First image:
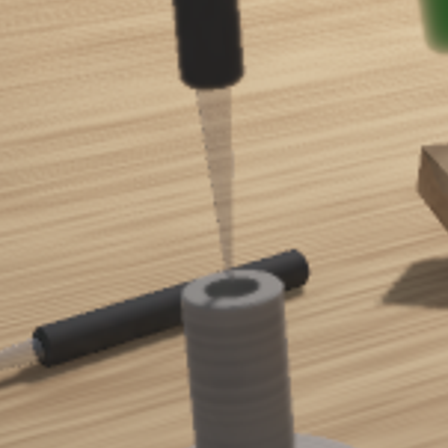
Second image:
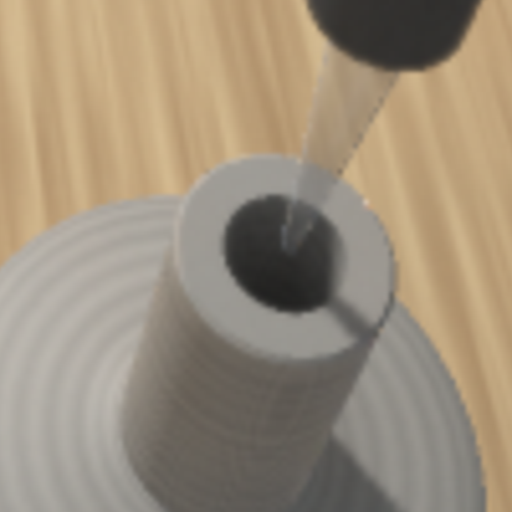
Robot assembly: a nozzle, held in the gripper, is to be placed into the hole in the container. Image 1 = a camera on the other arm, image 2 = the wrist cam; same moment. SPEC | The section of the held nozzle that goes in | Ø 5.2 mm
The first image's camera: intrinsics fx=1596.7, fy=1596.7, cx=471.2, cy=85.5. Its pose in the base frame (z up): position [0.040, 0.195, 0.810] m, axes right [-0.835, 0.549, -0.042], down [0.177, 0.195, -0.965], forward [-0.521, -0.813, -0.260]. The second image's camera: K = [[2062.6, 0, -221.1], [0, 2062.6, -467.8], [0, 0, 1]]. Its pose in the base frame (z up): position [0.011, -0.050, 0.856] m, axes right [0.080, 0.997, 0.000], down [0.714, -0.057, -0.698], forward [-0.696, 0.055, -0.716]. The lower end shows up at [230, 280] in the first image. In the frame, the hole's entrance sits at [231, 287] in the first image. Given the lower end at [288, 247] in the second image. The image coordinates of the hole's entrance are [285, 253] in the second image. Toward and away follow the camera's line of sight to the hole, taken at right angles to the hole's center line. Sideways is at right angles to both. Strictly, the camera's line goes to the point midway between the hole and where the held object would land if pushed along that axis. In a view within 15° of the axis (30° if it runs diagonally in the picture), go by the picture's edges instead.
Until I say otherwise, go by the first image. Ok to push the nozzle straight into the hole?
Yes. It's lined up and straight, so slide it straight in.
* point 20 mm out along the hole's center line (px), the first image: [220, 159]
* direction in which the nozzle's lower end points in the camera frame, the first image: [0.04, 0.96, 0.26]
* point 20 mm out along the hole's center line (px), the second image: [342, 106]
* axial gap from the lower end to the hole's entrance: 1.2 mm
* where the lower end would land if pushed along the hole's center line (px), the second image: [285, 255]
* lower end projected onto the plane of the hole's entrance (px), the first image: [230, 288]
